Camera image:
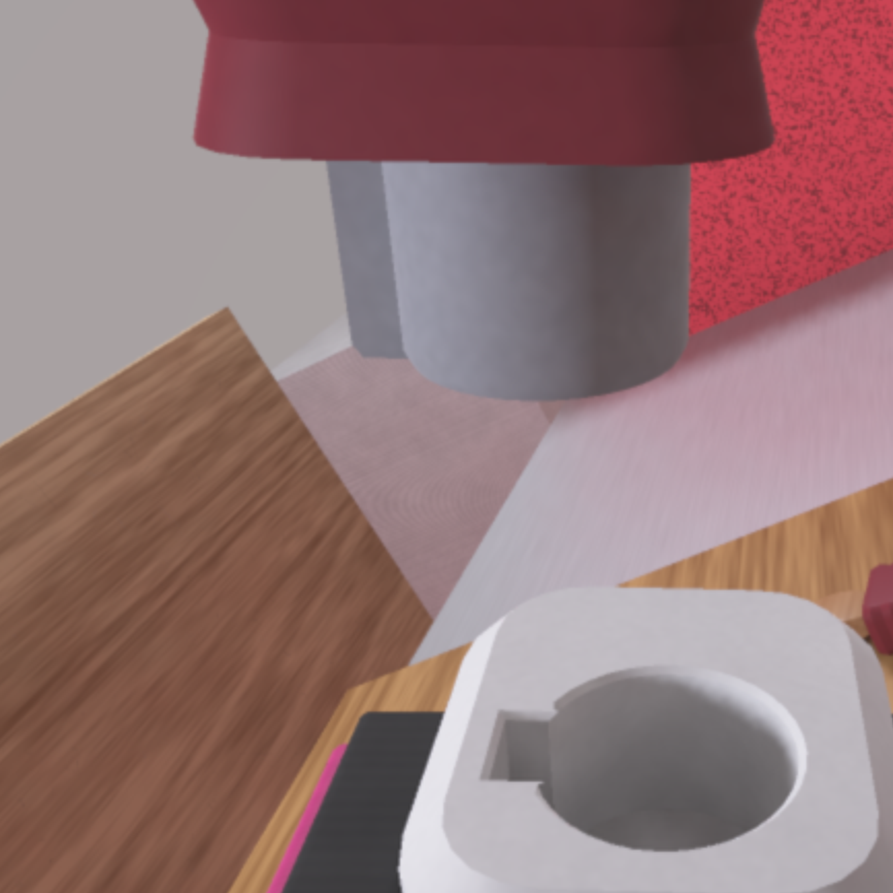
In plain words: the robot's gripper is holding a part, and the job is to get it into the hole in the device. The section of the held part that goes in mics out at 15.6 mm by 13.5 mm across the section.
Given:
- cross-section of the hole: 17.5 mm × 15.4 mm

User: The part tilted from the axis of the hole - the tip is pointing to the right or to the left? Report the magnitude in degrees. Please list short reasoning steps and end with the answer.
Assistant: Tip at (548, 349)
10 mm back along its center line: (537, 131)
If it were straight, that would be at (537, 131)
The difference has a component of 0.0 px to the left
At about 23.03 px/mm, that's 0.0 / 23.03 = 0.0 mm
Its back end leans asin(0.0 / 10) = 0° that way
Answer: 0°

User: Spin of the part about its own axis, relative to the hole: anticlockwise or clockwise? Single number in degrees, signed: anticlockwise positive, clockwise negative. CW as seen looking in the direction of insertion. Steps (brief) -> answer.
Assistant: Across its tip, its midline runs from (394, 345) to (702, 352)
Matched to the hole, that would run from (394, 345) to (702, 352)
So it's rolled about 0°
Answer: 0

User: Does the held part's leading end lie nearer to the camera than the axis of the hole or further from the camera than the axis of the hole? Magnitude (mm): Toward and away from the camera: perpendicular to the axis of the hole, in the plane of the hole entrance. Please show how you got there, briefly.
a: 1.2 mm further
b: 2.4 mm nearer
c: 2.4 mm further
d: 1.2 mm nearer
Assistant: Tip at (548, 349), hole at (666, 748)
Gap along the axis ≈ 23.9 mm
Pushed straight in, it lands at (568, 739)
Its miss has a component of 13.0 px further from the camera
Scale that way ≈ 11.26 px/mm
Offset = 13.0 / 11.26 = 1.2 mm
Answer: a

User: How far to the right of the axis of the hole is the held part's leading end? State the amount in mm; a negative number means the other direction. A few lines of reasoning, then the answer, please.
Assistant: Tip at (548, 349), hole at (666, 748)
Gap along the axis ≈ 23.9 mm
Pushed straight in, it lands at (568, 739)
Its miss has a component of 97.7 px to the left
Scale that way ≈ 17.28 px/mm
Offset = 97.7 / 17.28 = 5.7 mm
Answer: -5.7
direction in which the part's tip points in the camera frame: [-0.01, 0.87, 0.49]
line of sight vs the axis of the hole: 50°
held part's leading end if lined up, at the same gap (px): (667, 355)
